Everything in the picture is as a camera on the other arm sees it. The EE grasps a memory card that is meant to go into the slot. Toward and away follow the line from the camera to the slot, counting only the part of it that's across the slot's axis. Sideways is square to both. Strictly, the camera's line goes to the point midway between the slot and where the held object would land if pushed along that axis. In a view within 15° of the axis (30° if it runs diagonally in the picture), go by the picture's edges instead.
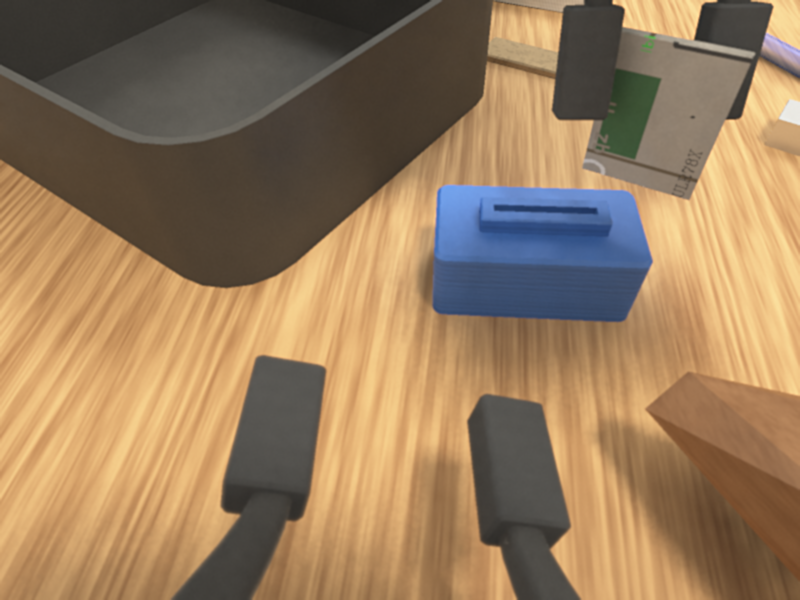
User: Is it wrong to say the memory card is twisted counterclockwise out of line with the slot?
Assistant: Yes
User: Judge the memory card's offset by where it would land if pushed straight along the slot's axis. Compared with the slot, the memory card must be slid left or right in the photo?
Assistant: Left
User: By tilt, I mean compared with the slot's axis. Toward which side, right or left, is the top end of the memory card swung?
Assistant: left
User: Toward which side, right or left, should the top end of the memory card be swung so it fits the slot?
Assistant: right
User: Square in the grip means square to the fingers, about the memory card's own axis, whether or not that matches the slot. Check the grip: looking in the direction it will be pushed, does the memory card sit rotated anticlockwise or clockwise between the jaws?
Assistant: It sits rotated clockwise between the jaws.
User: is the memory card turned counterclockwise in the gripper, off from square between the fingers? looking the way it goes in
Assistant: no
